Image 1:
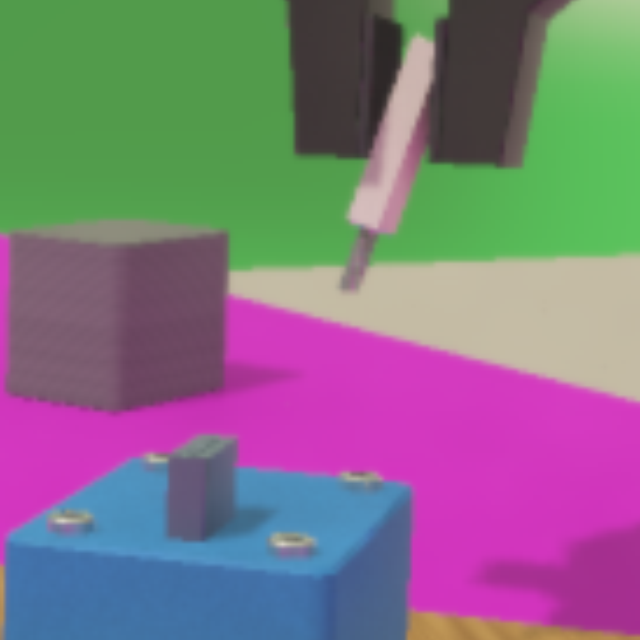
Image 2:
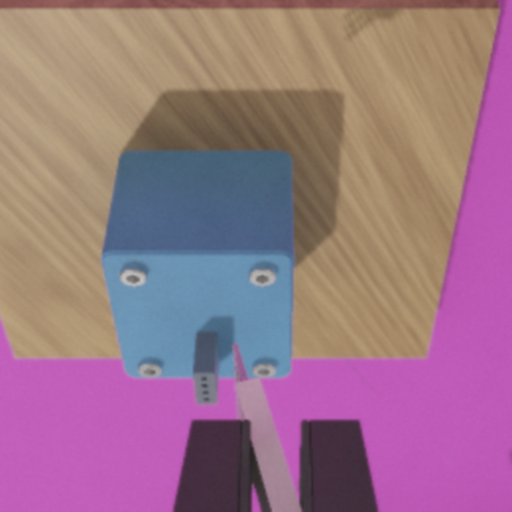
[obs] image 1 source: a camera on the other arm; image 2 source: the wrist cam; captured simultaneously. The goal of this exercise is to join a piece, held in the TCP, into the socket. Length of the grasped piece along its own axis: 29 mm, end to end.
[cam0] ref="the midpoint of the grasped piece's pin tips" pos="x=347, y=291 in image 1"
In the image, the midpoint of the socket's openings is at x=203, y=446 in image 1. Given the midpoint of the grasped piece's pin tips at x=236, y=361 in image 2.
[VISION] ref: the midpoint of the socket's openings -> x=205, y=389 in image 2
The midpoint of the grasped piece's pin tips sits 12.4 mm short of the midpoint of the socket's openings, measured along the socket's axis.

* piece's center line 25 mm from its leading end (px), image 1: x=424, y=79
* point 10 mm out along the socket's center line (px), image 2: x=201, y=443

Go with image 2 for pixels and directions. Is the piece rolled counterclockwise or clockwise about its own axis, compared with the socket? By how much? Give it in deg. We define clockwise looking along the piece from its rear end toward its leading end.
0.0°
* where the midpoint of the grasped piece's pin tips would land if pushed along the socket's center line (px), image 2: x=238, y=291
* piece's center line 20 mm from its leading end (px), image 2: x=271, y=482

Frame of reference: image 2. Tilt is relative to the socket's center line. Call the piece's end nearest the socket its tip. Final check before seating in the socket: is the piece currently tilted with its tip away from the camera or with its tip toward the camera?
It is tilted with its tip 8.9° away from the camera.
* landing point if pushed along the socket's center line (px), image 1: x=343, y=400

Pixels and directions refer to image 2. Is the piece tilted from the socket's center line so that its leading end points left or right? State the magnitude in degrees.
left, 15.5°

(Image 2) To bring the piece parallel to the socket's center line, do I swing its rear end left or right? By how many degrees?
left, 15.5°
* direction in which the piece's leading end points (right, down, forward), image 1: [-0.34, 0.94, 0.06]
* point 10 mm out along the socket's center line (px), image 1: x=207, y=347

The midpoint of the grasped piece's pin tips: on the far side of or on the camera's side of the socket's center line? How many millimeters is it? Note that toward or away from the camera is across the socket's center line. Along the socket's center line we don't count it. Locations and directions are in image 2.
camera's side, 32 mm

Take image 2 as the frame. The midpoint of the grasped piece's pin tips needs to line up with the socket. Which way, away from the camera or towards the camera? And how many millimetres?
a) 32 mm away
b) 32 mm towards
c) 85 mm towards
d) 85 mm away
a

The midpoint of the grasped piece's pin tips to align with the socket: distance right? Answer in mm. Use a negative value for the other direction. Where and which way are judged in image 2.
-5

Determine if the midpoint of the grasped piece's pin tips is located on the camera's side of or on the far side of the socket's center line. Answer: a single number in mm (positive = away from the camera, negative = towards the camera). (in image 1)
29

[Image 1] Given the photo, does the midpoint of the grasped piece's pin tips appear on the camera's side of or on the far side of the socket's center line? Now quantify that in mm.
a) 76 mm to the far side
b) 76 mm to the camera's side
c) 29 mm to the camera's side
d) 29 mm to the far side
d

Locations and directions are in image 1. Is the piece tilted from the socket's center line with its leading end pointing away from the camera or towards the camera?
towards

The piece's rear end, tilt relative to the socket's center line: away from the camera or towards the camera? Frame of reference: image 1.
away
